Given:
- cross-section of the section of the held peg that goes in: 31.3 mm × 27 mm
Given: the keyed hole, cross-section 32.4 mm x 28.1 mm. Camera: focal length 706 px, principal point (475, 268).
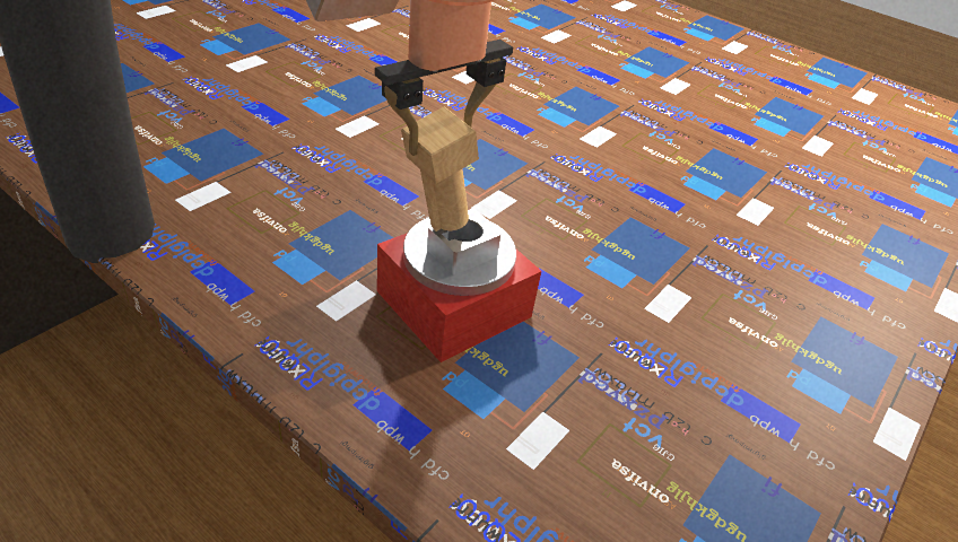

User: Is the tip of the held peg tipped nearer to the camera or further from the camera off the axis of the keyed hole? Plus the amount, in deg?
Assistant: Further, 10 deg
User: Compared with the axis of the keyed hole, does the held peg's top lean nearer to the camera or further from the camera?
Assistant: Nearer
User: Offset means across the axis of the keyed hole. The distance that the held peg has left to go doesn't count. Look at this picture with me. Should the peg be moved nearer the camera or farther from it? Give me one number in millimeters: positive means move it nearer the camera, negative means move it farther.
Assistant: +4.8 mm
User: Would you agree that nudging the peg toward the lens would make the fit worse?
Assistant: No
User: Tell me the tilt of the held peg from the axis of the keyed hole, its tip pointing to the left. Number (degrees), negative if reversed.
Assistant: -10
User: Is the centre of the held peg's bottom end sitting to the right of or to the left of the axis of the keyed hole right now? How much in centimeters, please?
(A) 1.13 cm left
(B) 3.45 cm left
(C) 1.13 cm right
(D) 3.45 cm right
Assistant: A
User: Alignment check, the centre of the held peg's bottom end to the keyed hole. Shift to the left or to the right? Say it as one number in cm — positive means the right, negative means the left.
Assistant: 1.13
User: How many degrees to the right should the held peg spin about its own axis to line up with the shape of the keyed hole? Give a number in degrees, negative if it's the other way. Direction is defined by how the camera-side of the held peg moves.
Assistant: 0
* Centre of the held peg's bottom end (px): (451, 218)
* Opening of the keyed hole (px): (464, 229)
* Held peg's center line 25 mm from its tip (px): (448, 195)
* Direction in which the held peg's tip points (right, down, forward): [0.08, 0.64, 0.77]
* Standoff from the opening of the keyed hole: 0.64 cm
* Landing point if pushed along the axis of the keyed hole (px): (451, 224)
